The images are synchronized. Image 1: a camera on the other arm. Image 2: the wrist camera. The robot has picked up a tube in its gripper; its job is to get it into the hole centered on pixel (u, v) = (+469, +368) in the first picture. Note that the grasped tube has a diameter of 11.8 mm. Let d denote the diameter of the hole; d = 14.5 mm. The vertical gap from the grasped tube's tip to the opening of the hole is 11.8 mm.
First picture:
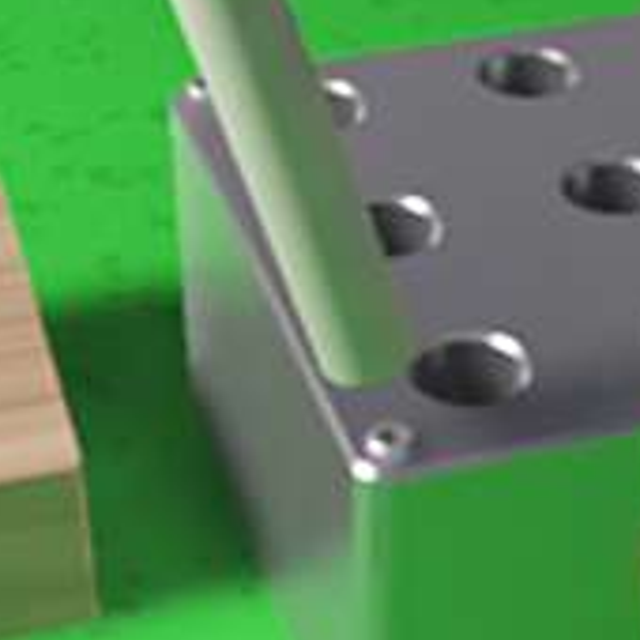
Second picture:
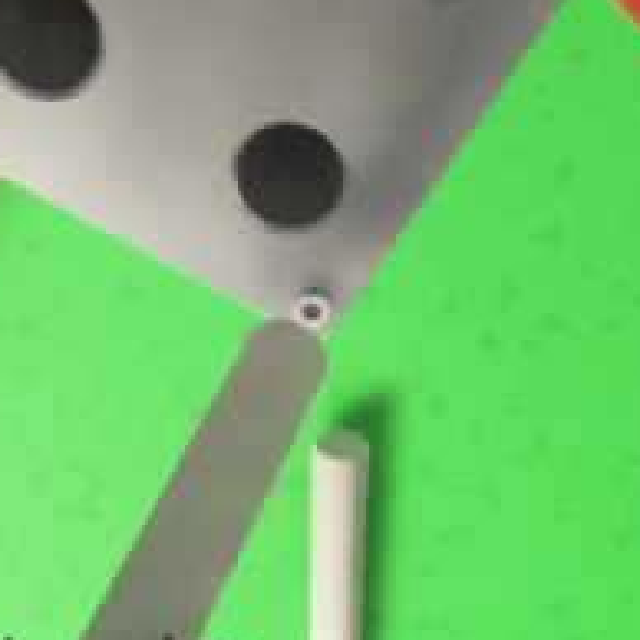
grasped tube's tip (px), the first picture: (371, 360)
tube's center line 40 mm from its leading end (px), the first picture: (257, 67)
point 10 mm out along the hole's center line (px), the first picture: (470, 304)
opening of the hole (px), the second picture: (290, 179)
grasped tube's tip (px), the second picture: (289, 351)
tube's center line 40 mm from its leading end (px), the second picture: (178, 565)
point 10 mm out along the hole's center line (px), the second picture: (287, 213)
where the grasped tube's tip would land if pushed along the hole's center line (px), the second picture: (292, 306)
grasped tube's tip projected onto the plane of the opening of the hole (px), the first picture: (372, 437)

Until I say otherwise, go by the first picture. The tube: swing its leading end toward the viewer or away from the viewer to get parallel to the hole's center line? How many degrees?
away, 5 degrees

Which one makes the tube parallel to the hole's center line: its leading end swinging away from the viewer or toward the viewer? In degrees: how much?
away, 5 degrees

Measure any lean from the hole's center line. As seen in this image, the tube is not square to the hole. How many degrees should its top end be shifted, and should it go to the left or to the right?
18 degrees, to the right

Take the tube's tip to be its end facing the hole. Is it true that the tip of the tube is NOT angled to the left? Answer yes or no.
yes

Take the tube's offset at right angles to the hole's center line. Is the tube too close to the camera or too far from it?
Too close

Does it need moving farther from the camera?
Yes.

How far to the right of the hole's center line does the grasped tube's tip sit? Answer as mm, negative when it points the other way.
-12.1
